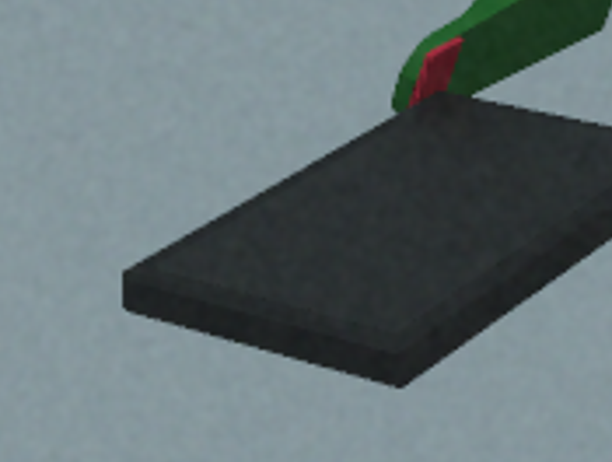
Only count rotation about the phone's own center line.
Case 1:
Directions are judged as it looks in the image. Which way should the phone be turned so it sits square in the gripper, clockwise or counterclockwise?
Clockwise
